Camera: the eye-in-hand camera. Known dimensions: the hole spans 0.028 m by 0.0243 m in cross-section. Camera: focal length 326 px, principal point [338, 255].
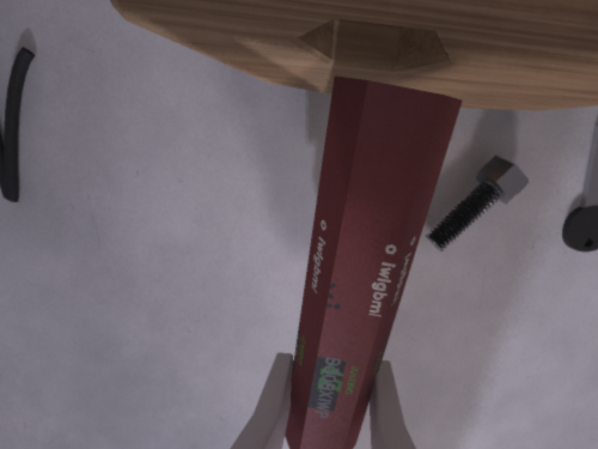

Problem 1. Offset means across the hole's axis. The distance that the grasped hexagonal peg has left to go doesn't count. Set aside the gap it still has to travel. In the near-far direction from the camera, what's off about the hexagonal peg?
It's too far from the camera.

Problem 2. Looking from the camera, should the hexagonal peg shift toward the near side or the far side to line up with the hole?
Near side

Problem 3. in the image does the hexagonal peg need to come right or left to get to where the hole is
left

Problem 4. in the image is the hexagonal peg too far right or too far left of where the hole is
too far right

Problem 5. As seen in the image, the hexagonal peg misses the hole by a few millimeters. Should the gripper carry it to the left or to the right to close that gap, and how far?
To the left, 5.8 mm

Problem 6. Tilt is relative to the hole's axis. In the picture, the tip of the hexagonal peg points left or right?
right

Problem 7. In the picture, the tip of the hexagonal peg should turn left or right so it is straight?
left

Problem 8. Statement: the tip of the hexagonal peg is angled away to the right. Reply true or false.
true

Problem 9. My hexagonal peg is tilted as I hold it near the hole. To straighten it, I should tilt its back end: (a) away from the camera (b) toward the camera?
b

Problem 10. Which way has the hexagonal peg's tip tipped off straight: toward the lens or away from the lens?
Toward the lens, by 9°.
